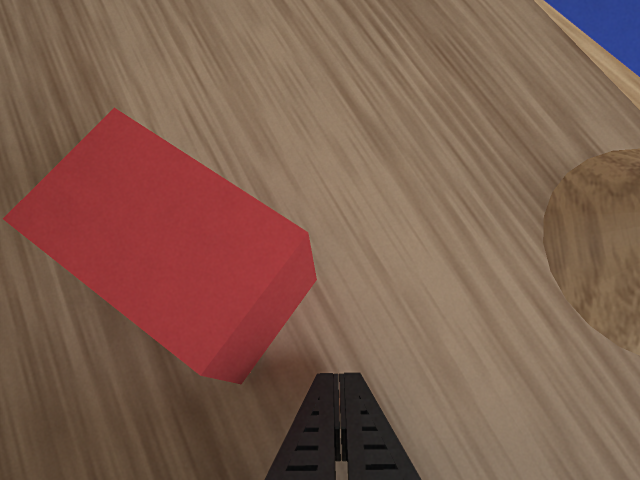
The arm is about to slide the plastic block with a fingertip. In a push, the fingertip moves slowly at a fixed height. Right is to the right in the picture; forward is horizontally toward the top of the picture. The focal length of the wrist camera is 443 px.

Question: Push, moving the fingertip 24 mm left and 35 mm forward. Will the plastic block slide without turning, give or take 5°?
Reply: No

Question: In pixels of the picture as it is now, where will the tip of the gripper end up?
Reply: [257, 266]

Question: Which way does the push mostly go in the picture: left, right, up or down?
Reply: up
